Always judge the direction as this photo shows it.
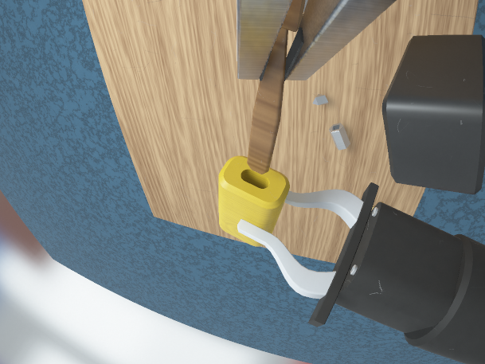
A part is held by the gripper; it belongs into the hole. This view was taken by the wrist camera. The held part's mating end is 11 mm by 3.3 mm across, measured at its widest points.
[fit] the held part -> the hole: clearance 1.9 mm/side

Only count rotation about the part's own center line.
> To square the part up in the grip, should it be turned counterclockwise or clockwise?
Counterclockwise
